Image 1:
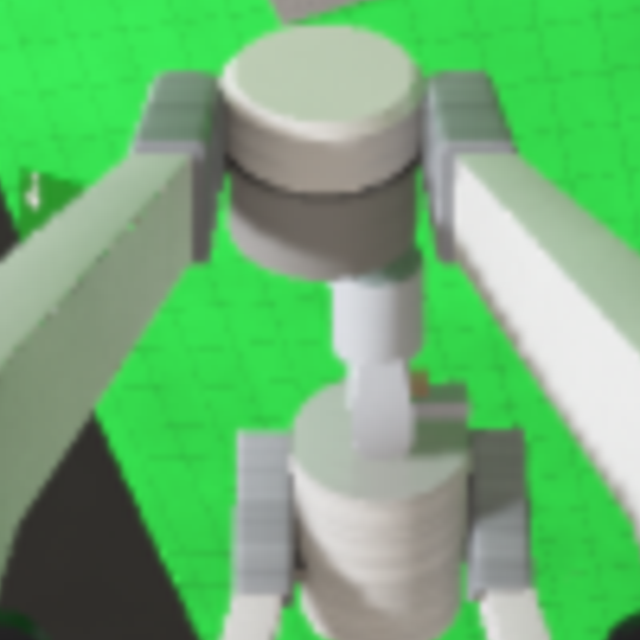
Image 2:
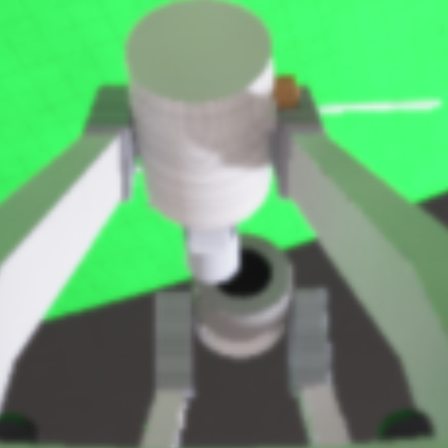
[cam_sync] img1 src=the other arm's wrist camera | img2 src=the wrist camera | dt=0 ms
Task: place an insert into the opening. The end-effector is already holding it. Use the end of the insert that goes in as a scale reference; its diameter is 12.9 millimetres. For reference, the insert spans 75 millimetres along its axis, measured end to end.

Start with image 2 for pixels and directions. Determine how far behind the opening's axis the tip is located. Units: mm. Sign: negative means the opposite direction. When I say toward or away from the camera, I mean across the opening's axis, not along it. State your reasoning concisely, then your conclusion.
Image 2: tip at (211, 260), opening at (241, 272)
Image 1: tip at (377, 257), opening at (322, 220)
Let g be the gap along the axis, d the offset away from image 2's camera, and s the offset to the right in image 2
s ≈ -7.4 mm
In image 2 it looks 2.5 mm out along the axis: 0.52 g + 0.85 d + 0.03 s = 2.5
In image 1 it looks 5.1 mm out along the axis: 0.78 g - 0.63 d + 0.04 s = 5.1
Solving: g = 6.4 mm, d = -0.7 mm
Final answer: -0.7
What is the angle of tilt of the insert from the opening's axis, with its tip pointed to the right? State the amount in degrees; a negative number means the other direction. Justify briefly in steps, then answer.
Tip at (211, 260)
50 mm back along its center line: (203, 132)
If it were straight, that would be at (212, 128)
The difference has a component of 8.8 px to the left
At about 4.99 px/mm, that's 8.8 / 4.99 = 1.8 mm
Its tail end leans asin(1.8 / 50) = 2° that way, so its tip points to the right
Final answer: 2
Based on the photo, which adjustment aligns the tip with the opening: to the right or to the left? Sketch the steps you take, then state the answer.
Tip at (211, 260), opening at (241, 272)
Gap along the axis ≈ 6.3 mm
Pushed straight in, it lands at (211, 273)
Its miss has a component of 29.9 px to the left
Scale that way ≈ 4.03 px/mm
Offset = 29.9 / 4.03 = 7.4 mm
Final answer: right
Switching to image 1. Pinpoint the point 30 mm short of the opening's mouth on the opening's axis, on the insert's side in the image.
(322, 378)
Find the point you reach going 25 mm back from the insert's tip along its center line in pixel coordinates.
(379, 388)
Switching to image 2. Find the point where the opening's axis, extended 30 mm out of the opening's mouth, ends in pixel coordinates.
(245, 203)
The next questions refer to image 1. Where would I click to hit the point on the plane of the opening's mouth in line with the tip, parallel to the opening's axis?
(378, 222)
